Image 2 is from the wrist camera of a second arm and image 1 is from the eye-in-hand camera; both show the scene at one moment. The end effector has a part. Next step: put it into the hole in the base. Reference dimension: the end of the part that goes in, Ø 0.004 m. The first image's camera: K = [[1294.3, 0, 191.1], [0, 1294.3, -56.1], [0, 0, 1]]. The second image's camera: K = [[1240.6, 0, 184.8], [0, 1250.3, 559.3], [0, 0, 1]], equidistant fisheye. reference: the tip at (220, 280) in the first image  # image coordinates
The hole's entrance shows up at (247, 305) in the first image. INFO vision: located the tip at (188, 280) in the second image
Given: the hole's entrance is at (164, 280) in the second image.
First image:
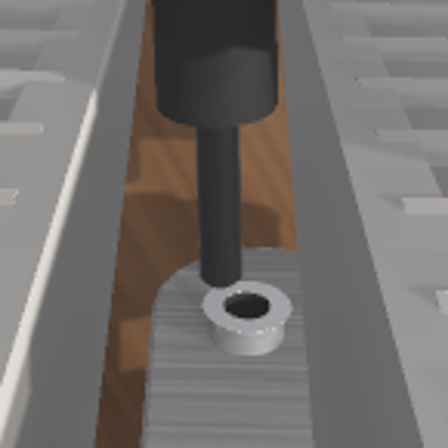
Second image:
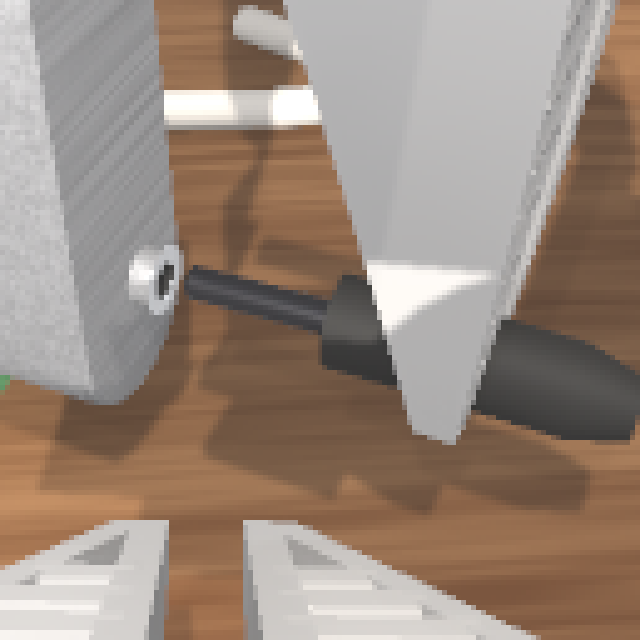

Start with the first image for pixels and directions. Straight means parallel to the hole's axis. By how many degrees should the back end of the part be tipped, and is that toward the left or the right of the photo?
2°, toward the right.
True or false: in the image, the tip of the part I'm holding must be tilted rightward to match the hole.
False
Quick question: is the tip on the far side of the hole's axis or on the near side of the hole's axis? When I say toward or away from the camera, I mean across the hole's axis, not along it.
far side
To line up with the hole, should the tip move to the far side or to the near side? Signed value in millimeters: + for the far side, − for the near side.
-1
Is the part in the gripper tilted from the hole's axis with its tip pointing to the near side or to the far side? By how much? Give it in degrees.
near side, 1 degree
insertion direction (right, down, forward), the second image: [-0.89, -0.32, 0.31]
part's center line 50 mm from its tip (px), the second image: (613, 402)
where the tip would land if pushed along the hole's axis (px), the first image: (220, 296)
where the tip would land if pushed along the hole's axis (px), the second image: (175, 276)
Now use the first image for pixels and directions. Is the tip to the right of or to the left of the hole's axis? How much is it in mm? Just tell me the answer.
left, 2 mm
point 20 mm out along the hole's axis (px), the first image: (252, 108)
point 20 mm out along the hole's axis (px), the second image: (328, 326)
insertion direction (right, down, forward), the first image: [-0.01, 0.95, 0.31]
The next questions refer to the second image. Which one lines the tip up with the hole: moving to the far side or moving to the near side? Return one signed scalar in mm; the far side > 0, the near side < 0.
-3
